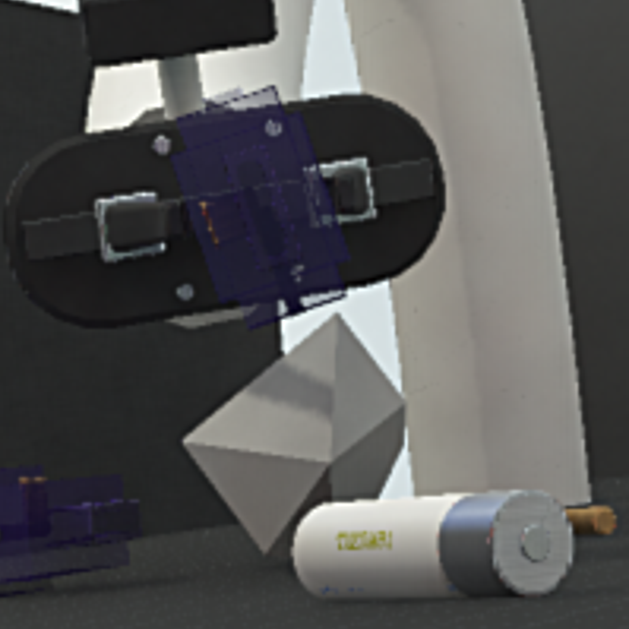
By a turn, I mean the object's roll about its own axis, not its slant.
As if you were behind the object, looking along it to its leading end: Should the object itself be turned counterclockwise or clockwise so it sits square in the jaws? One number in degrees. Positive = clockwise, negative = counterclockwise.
-10
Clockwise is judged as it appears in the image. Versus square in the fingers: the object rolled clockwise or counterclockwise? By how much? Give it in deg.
counterclockwise, 10°
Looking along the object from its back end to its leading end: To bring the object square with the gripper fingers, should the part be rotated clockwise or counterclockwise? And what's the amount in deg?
counterclockwise, 10°
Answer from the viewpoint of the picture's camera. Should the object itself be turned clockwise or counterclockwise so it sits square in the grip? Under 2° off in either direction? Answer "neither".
clockwise
